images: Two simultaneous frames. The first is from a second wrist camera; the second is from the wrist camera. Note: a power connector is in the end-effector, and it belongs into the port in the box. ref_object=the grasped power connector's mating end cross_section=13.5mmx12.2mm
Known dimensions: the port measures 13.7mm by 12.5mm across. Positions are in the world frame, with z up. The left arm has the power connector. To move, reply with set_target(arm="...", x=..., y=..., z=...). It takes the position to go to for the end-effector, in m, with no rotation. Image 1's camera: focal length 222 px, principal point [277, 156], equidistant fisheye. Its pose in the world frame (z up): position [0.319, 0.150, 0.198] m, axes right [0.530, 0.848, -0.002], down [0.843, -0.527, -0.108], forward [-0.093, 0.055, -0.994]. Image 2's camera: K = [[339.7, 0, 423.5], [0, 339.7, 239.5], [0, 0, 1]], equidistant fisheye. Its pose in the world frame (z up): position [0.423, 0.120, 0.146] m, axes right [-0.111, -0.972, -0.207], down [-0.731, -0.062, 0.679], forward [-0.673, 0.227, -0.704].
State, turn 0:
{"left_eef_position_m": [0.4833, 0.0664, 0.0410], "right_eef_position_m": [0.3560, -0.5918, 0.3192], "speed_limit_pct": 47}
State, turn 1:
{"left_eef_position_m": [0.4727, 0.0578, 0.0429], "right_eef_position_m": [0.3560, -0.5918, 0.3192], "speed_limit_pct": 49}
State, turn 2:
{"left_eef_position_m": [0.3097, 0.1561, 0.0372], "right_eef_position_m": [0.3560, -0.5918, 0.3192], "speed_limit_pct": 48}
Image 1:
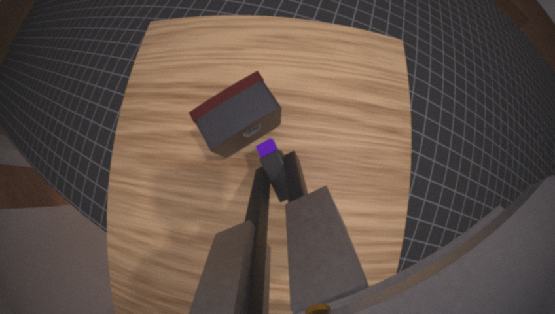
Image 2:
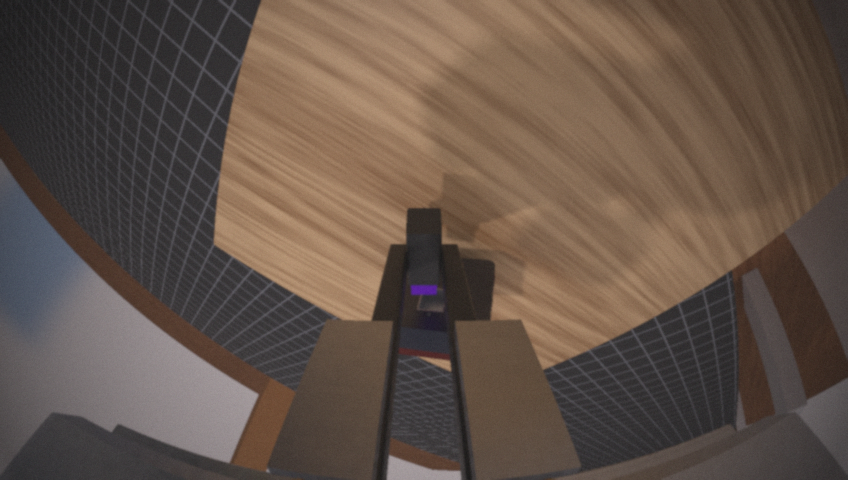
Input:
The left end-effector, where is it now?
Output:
[0.3097, 0.1561, 0.0372]
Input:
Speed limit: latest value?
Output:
48%
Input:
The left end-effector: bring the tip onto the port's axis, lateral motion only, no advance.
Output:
set_target(arm="left", x=0.3097, y=0.1527, z=0.0373)
